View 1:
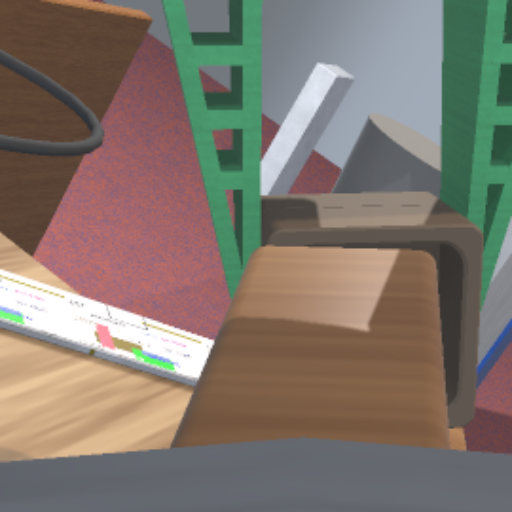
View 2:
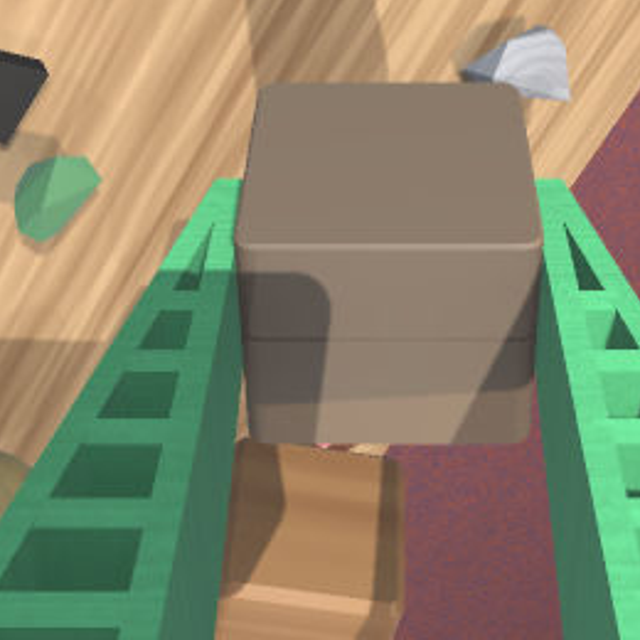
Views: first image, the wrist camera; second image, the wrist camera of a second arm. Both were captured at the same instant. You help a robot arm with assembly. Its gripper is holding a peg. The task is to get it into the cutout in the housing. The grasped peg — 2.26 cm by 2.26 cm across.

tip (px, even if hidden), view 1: (341, 332)
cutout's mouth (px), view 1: (375, 333)
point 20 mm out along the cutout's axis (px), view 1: (405, 377)
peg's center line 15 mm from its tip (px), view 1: (334, 380)
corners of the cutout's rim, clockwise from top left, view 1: (287, 248), (465, 243), (458, 411), (287, 420)
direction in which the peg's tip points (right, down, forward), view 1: [0.08, -0.38, 0.92]
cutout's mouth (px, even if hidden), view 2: (388, 345)
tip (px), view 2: (317, 516)
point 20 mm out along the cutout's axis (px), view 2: (388, 462)
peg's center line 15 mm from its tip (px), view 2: (296, 586)
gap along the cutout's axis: 21.7 mm
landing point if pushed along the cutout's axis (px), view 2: (312, 388)
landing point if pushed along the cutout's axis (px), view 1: (315, 288)
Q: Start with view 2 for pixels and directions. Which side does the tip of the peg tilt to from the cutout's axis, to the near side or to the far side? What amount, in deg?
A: near side, 5 degrees
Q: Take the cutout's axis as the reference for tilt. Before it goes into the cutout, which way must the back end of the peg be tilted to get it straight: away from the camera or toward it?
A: The back end must be tilted 5° toward the camera.
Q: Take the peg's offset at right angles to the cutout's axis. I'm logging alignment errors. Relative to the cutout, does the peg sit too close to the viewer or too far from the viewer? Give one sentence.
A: It sits too close to the viewer.
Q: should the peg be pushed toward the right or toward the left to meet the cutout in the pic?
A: toward the right
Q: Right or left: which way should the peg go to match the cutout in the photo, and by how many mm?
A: Right, 9.0 mm
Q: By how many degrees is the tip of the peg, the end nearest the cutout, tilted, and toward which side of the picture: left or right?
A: 12° to the right
